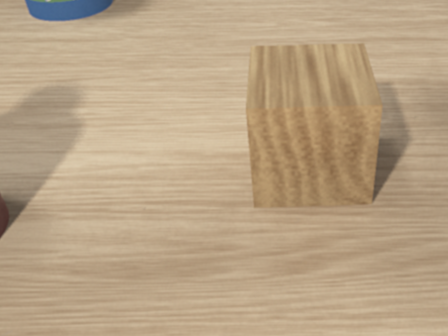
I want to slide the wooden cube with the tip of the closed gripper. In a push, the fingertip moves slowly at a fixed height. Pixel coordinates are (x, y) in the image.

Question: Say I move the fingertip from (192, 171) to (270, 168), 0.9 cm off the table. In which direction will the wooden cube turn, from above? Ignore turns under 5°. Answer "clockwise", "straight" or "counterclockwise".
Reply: counterclockwise
